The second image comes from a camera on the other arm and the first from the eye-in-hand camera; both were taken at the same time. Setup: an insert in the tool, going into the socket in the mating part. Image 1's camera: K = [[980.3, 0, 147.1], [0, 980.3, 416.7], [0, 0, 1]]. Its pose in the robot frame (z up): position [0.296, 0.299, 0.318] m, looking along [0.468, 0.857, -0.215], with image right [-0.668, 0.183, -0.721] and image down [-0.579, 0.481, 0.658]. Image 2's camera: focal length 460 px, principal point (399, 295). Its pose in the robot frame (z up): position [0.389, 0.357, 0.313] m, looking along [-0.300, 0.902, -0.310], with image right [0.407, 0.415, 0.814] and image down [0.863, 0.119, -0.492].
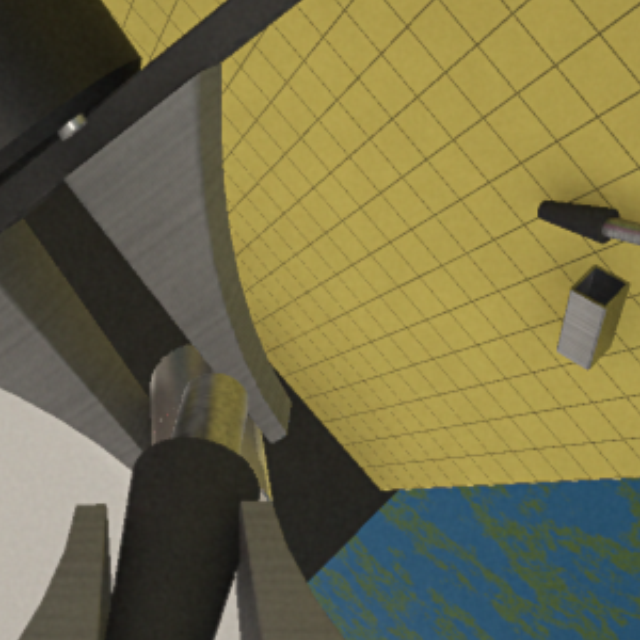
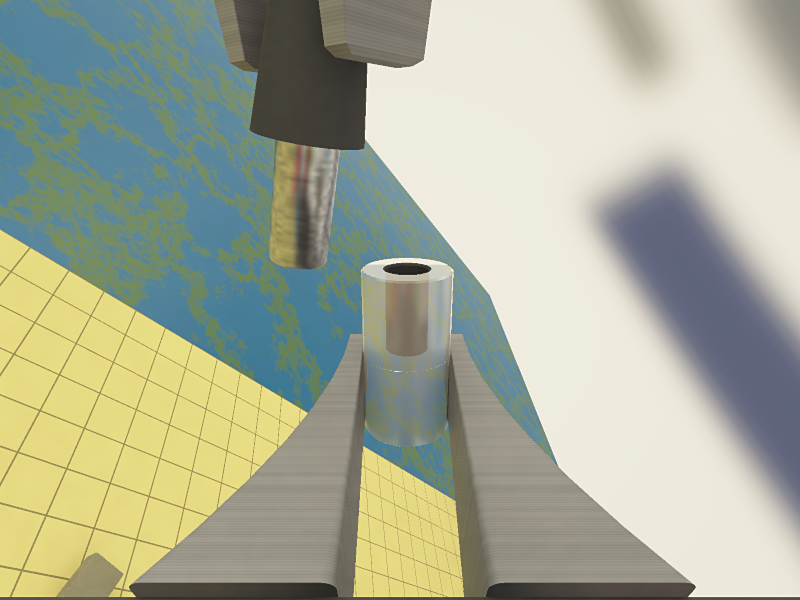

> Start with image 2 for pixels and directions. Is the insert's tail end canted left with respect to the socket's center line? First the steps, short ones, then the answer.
Leading end at (298, 258)
30 mm back along its center line: (316, 52)
If it were straight, that would be at (283, 51)
The difference has a component of 35.6 px right
At about 7.34 px/mm, that's 35.6 / 7.34 = 4.9 mm
Its tail end leans asin(4.9 / 30) = 9° that way, so its leading end points left
Answer: No

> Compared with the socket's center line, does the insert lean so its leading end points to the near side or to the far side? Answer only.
Far side

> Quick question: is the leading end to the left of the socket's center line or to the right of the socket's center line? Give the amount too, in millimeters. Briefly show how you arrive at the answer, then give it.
Leading end at (298, 258), socket at (407, 268)
Gap along the axis ≈ 8.3 mm
Pushed straight in, it lands at (301, 306)
Its miss has a component of 104.7 px left
Scale that way ≈ 5.2 px/mm
Offset = 104.7 / 5.2 = 20.1 mm
Answer: Left, 20.1 mm

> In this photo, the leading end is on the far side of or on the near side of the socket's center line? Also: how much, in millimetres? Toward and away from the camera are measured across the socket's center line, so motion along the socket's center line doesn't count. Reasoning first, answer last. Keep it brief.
Image 2: leading end at (298, 258), socket at (407, 268)
Image 1: leading end at (216, 398), socket at (213, 519)
Let g be the gap along the axis, d the offset away from image 2's camera, and s the offset to the right in image 2
s ≈ -20.1 mm
In image 2 it looks 1.5 mm out along the axis: 0.97 g + 0.26 d + 0.03 s = 1.5
In image 1 it looks 1.9 mm across the axis (right is positive): 0.61 d - 0.79 s = 1.9
Solving: g = 8.3 mm, d = -22.9 mm
Answer: Near side, 22.9 mm

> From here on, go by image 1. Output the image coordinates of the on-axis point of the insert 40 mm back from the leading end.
(163, 617)

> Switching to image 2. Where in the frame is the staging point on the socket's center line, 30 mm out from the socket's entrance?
(407, 122)

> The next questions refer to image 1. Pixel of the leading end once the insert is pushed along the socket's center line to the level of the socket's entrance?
(213, 365)

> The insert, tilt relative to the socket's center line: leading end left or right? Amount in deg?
Right, 12 deg

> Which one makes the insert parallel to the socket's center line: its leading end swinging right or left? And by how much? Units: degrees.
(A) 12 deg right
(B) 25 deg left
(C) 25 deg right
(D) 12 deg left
D
